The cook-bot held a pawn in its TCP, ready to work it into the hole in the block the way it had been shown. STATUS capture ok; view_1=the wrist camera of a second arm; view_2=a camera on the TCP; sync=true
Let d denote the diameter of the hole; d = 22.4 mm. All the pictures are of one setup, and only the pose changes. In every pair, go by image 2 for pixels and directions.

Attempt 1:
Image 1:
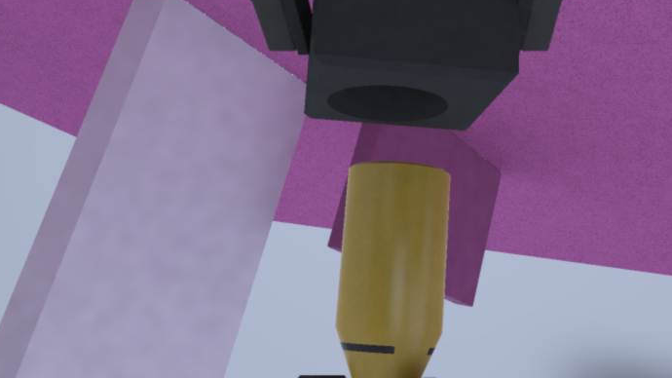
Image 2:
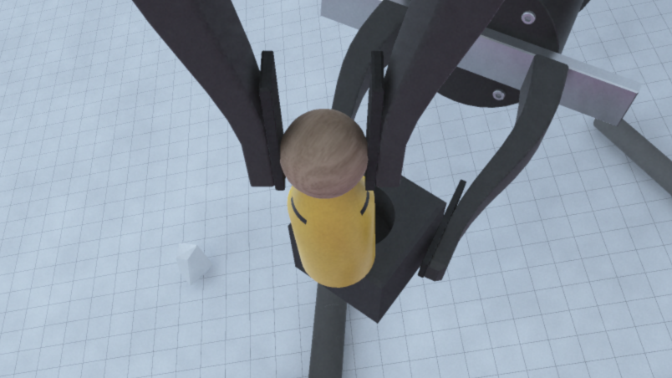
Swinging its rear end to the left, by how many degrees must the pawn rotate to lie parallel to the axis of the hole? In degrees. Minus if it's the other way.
-2.2
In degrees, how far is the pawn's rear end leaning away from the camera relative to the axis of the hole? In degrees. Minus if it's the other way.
-0.8
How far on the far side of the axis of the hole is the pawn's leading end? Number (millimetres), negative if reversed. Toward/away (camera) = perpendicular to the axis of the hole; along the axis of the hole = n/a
-16.3
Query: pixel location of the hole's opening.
(357, 214)
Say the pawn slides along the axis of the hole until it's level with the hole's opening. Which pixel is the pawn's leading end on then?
(338, 265)

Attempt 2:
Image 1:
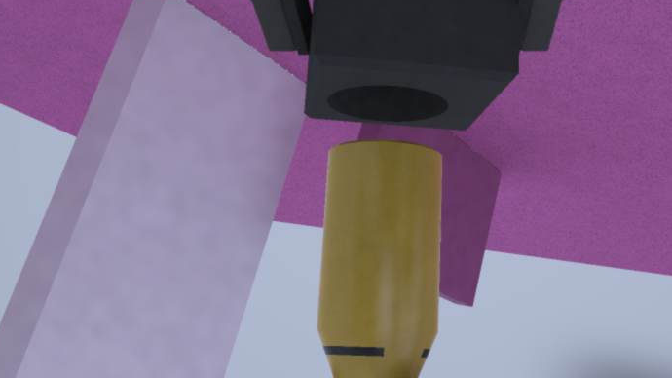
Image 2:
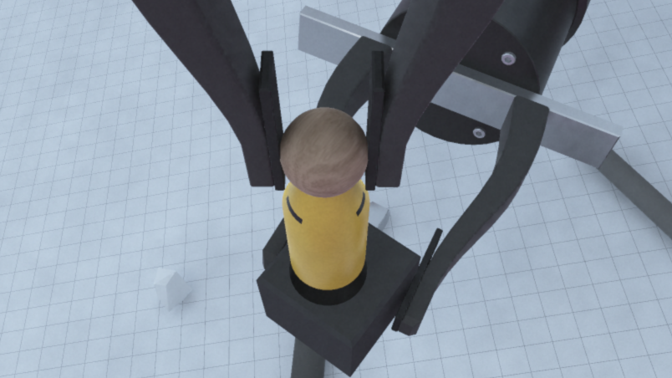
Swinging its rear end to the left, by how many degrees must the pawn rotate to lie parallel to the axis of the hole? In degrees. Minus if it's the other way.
0.0
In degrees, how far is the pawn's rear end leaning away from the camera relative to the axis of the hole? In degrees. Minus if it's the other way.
0.0
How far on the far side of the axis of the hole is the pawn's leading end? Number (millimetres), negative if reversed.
0.0
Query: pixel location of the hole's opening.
(328, 268)
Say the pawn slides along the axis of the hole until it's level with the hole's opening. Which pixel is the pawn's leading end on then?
(328, 268)
